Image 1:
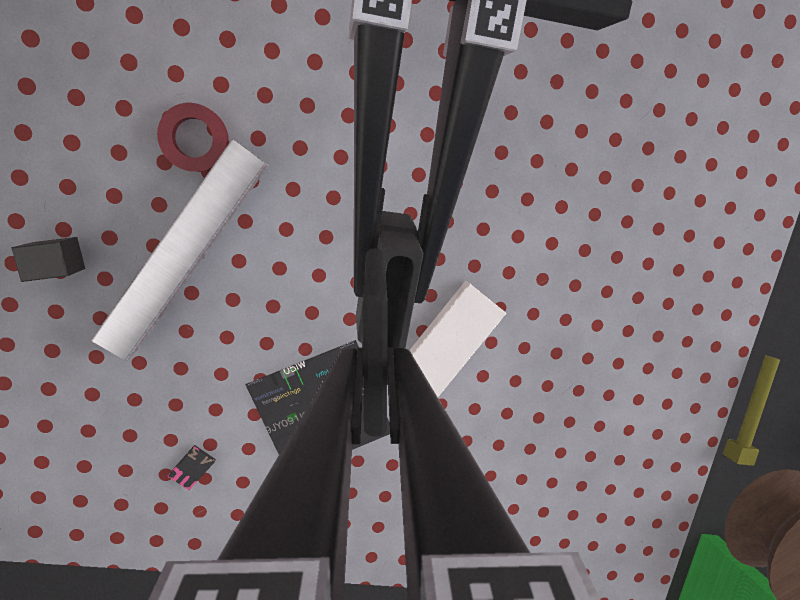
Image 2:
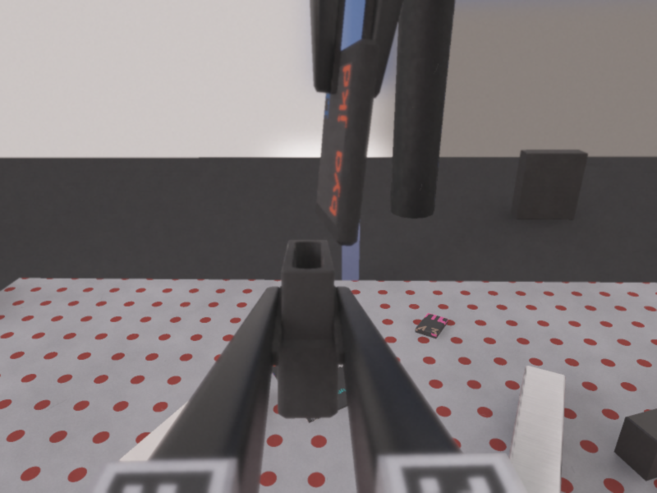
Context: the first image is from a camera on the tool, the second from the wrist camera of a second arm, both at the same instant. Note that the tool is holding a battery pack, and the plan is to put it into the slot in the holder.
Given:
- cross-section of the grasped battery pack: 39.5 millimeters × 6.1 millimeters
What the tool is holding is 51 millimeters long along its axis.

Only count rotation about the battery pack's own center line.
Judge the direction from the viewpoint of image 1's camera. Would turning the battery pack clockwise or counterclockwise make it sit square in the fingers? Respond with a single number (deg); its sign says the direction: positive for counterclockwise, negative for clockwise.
0.0
